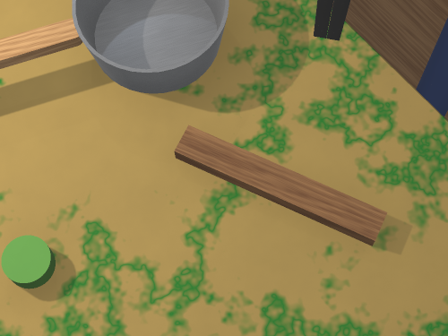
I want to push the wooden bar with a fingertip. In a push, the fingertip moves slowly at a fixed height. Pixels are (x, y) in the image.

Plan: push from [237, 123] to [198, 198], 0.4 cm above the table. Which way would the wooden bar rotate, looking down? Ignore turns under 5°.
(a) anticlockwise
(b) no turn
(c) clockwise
a
